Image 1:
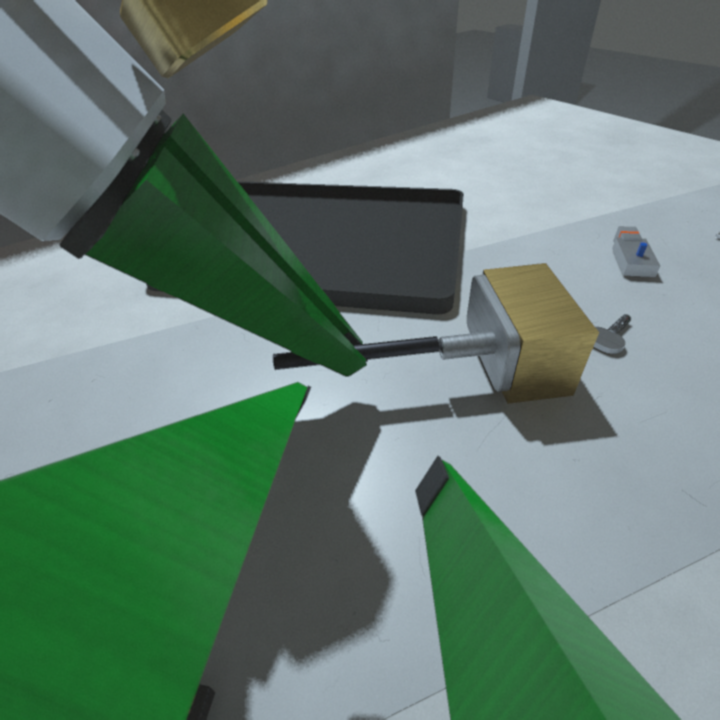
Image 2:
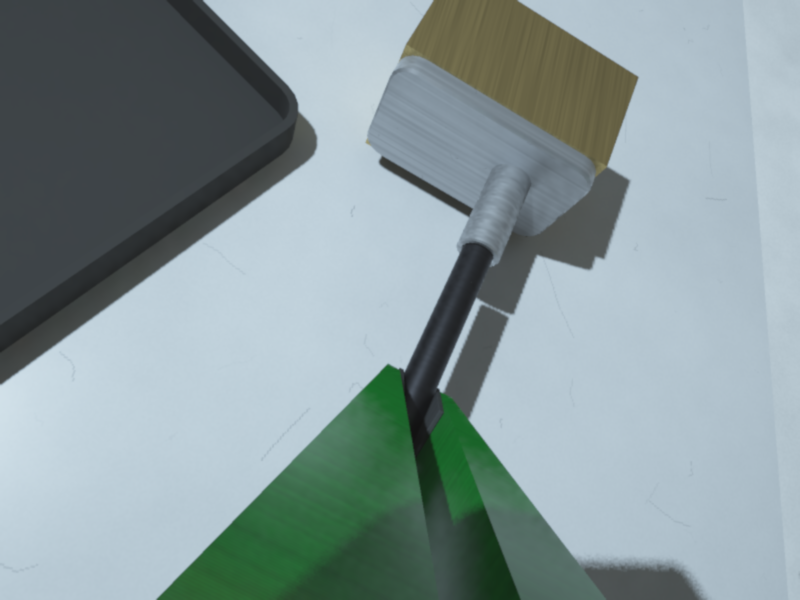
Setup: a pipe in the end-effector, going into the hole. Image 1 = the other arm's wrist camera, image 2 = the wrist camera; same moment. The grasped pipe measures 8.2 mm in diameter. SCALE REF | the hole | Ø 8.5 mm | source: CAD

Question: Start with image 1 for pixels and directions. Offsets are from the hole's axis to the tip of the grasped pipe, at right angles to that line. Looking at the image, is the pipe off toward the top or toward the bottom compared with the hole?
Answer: It's off toward the top of the image.
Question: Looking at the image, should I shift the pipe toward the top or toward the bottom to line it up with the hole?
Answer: Shift it toward the bottom of the image.
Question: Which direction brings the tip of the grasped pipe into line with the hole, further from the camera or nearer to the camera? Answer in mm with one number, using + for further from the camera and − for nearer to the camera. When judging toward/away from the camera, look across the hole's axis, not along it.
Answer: 1
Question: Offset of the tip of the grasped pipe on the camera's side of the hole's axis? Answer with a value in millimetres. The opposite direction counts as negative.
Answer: 1
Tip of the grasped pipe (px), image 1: (437, 344)
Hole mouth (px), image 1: (440, 348)
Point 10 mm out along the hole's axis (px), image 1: (421, 350)
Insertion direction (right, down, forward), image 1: [0.99, -0.11, 0.05]
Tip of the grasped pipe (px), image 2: (477, 254)
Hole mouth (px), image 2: (477, 254)
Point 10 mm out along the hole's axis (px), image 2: (463, 285)
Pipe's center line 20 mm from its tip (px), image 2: (447, 320)
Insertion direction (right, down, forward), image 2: [0.40, -0.81, 0.42]
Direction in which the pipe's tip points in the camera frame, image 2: [0.41, -0.81, 0.42]
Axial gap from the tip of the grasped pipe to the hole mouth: 2 mm
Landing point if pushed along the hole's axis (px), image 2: (479, 248)
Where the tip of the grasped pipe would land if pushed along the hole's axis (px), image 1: (441, 343)
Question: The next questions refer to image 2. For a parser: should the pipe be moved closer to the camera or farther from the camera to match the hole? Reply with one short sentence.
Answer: It should be moved farther from the camera.
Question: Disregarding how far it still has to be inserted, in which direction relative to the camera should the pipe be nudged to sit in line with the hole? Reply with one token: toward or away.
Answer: away
